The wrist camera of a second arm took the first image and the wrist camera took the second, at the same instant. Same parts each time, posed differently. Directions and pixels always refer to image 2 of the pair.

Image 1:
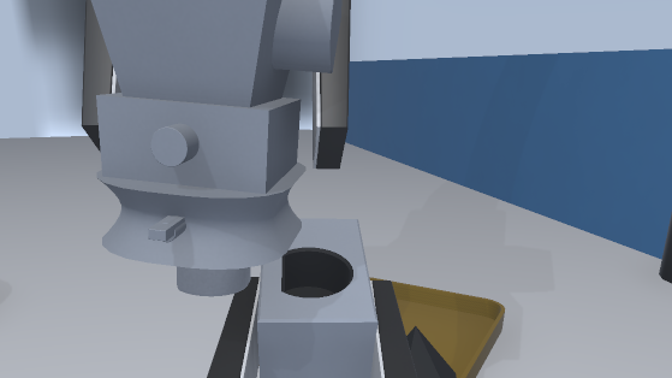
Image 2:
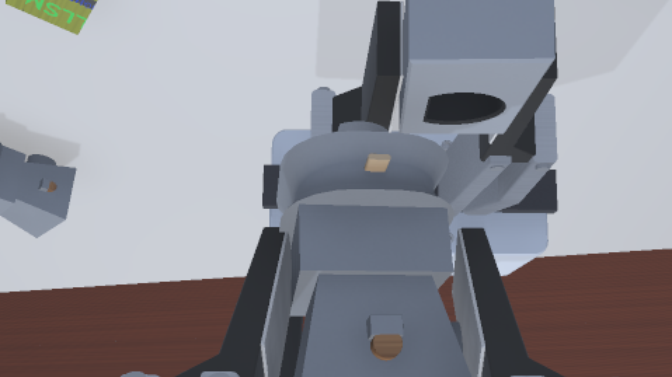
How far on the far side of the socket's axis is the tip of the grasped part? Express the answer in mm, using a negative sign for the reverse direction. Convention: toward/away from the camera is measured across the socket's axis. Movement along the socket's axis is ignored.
9.7
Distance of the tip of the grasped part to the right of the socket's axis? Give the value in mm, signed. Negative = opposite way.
-25.9
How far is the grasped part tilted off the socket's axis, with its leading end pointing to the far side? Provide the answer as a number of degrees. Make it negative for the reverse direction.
14
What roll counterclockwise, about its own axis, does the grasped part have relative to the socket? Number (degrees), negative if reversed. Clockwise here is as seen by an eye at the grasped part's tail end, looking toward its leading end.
-11
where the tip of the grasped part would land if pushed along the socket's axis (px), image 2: (355, 124)
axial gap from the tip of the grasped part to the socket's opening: 4.6 mm

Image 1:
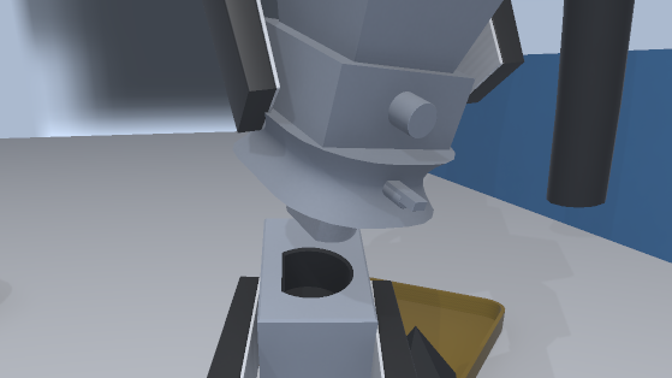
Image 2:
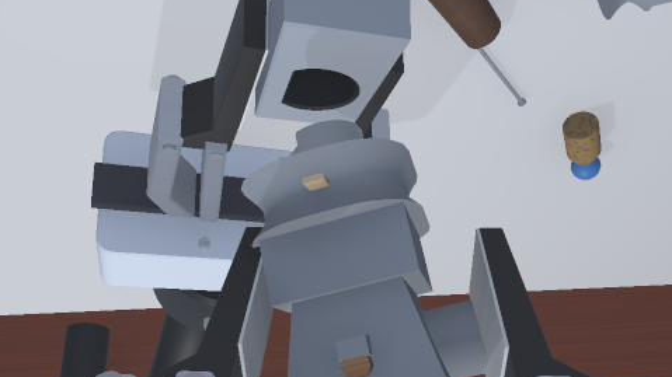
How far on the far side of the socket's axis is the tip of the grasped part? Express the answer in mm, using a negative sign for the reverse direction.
-1.3
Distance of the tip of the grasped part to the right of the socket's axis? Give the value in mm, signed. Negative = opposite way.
2.4
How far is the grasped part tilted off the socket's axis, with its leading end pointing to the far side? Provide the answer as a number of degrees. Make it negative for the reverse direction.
1
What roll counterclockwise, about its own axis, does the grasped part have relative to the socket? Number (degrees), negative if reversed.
27
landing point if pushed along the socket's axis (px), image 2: (324, 88)
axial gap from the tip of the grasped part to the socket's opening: 13.6 mm
